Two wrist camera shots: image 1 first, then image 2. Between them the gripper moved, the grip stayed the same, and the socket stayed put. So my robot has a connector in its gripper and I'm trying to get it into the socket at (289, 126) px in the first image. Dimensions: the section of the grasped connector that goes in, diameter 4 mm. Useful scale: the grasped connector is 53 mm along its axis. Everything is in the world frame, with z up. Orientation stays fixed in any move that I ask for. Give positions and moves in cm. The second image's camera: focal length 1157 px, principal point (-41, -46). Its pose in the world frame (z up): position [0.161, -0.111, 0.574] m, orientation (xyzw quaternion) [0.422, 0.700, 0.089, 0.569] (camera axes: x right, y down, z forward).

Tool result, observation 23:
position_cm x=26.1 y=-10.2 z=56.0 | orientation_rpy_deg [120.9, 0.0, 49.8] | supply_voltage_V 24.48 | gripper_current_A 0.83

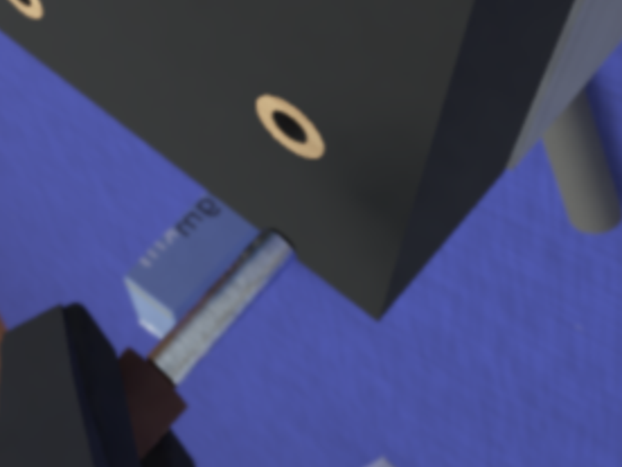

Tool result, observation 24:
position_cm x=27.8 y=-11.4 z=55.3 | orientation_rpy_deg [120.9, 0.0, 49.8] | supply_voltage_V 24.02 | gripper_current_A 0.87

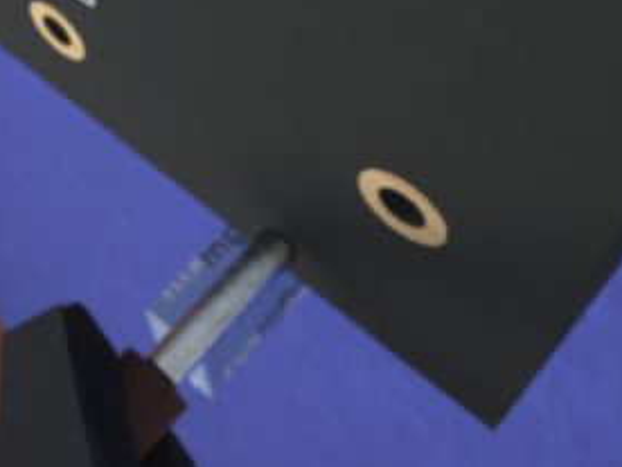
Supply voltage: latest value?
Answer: 24.02 V
